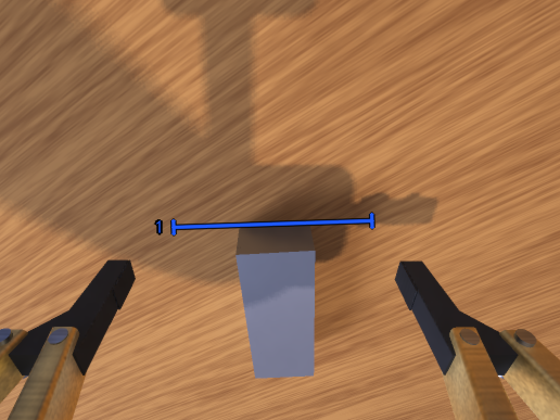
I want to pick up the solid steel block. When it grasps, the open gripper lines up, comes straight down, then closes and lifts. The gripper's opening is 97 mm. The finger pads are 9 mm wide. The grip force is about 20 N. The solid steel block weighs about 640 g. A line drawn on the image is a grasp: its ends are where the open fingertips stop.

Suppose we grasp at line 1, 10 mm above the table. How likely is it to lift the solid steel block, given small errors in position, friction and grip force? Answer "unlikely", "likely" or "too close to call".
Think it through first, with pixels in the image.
Open fingertips: (173, 227) and (372, 220)
Way in: clear.
Between the pads: nothing. They close 4 mm to the side of it.
Answer: unlikely
